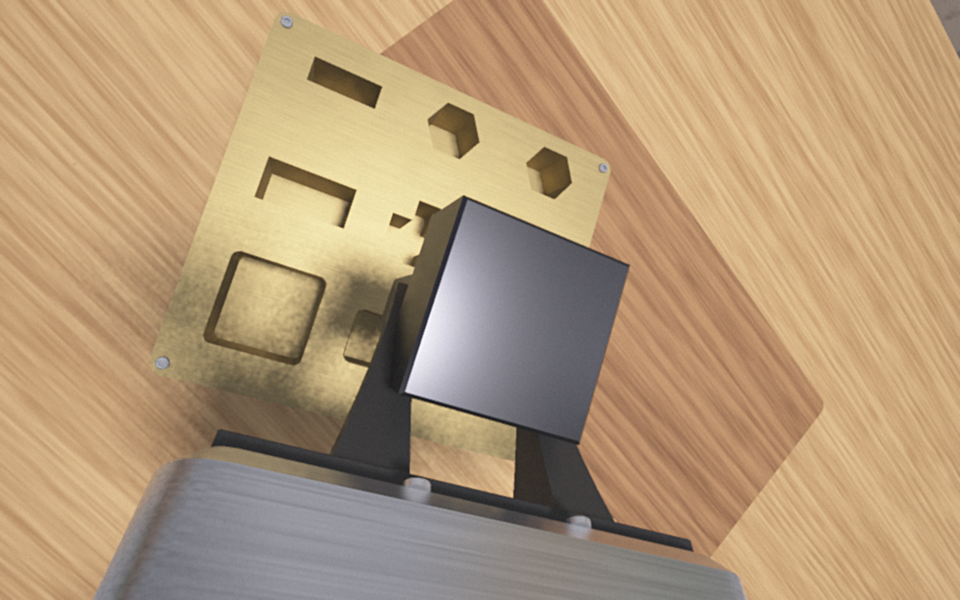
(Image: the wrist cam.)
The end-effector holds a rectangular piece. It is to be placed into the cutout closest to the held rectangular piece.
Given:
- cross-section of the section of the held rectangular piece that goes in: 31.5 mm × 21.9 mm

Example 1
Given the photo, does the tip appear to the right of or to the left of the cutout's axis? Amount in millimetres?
right, 5.1 mm
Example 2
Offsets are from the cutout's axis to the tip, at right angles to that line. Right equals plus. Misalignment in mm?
5.1 mm
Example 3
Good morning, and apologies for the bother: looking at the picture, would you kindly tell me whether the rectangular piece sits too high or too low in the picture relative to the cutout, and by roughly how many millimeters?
Too high, by 15.0 mm
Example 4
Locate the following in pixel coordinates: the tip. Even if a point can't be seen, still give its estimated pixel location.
(423, 316)
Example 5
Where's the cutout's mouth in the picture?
(385, 344)
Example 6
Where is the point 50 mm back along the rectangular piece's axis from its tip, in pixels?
(460, 319)
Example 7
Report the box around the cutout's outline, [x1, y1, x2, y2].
[342, 308, 427, 378]
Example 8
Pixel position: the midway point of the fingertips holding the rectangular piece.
(469, 310)
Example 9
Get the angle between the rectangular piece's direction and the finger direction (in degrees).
48 degrees
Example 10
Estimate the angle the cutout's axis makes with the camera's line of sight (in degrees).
10 degrees
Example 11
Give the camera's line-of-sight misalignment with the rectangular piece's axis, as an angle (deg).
13 degrees
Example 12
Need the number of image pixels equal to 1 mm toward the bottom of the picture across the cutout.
2.0
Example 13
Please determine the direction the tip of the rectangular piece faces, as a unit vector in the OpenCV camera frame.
[-0.33, 0.01, 0.94]
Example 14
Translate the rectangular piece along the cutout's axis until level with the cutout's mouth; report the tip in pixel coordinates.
(395, 314)
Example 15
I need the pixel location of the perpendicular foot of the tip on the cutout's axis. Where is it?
(410, 355)
